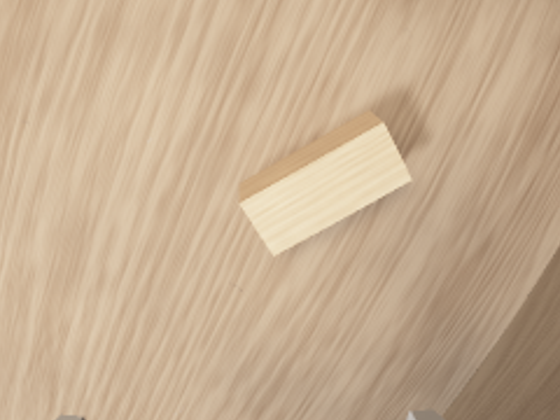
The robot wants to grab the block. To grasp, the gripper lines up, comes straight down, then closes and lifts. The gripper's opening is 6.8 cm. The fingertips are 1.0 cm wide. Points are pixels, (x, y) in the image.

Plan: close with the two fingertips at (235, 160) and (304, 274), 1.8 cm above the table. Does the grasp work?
Yes.
